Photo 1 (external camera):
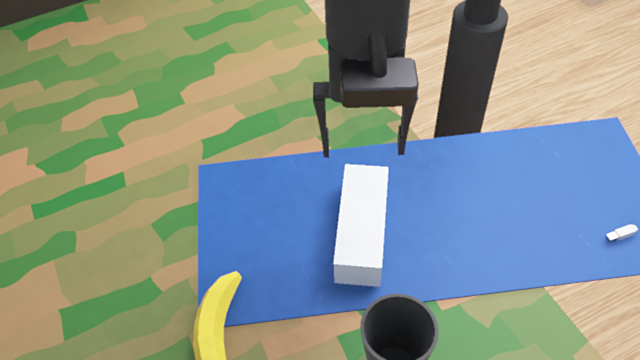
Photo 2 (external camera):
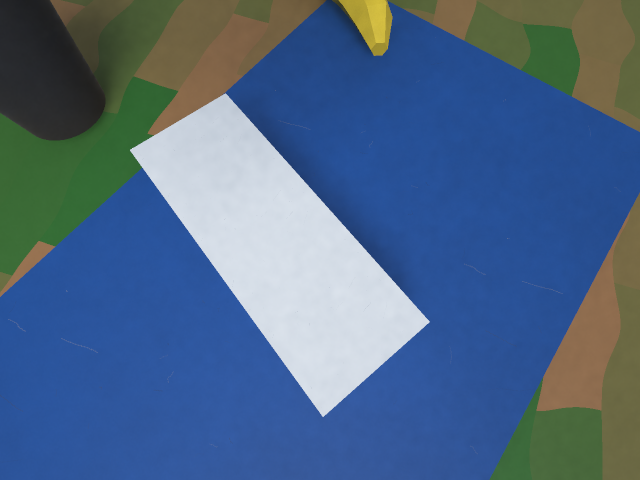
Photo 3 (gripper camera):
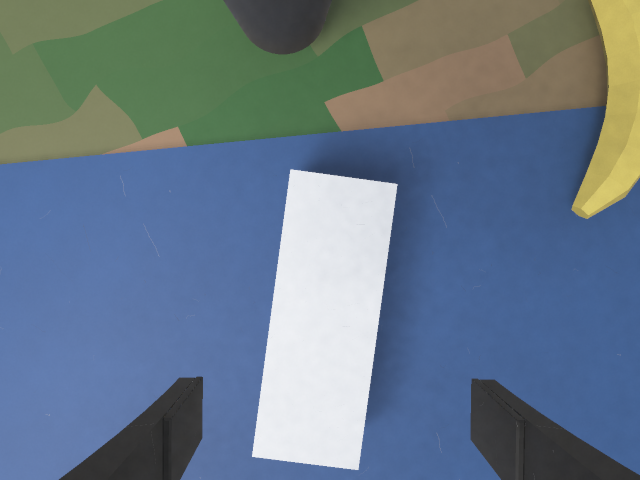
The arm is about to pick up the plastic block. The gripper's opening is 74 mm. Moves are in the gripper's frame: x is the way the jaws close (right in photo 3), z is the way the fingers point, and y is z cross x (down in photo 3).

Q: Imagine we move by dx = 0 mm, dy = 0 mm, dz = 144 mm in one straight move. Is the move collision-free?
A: Yes

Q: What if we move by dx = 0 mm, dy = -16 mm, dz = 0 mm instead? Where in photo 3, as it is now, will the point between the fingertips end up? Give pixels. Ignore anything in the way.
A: (338, 349)

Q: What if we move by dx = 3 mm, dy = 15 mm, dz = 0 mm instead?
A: (347, 460)

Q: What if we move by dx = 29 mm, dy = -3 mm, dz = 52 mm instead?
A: (404, 352)
